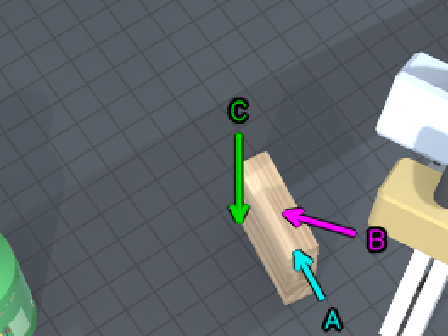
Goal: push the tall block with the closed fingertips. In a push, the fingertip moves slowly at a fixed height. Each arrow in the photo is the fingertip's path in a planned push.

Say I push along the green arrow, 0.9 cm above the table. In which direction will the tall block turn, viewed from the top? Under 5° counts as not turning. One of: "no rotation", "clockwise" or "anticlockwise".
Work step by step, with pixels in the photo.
The push goes from (238, 135) to (239, 220).
In the photo, it goes mostly down.
The center of mass is at (276, 230). Projected to the push's height, it's at (275, 248).
The push's line passes left of the center of mass.
Pushing down, left of the center of mass, turns it counterclockwise.
Answer: anticlockwise
